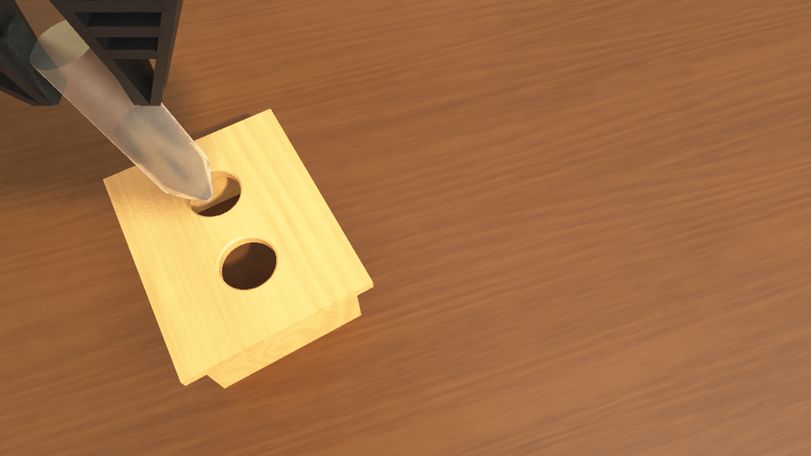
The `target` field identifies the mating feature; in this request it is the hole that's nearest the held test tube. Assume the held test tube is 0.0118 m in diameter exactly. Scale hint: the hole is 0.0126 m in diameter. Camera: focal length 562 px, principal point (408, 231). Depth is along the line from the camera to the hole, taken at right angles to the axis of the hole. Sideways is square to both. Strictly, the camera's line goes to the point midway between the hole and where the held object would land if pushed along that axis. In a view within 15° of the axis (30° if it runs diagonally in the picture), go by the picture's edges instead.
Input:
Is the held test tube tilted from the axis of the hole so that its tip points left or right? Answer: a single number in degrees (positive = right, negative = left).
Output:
8

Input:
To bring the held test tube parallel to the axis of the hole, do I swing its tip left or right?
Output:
Left

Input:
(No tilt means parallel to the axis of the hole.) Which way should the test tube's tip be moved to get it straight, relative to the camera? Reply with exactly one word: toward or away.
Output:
away

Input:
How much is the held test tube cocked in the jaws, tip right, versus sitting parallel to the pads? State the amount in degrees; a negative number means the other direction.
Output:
11

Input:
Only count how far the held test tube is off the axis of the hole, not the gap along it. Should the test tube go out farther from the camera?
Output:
Yes

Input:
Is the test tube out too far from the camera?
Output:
No

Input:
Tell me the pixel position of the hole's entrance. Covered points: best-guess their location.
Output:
(213, 192)

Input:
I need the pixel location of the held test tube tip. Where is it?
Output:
(207, 197)

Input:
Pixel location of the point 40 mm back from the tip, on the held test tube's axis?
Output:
(92, 74)

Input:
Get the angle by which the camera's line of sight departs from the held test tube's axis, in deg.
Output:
44°

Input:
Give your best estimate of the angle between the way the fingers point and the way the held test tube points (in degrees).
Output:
11°

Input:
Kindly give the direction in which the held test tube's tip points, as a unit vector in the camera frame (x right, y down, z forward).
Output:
[0.19, 0.48, 0.86]

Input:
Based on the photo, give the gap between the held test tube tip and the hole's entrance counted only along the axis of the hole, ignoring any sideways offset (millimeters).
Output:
0.4 mm

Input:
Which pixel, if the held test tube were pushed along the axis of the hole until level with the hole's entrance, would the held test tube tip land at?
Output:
(208, 198)

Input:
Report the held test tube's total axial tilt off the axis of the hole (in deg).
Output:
11°
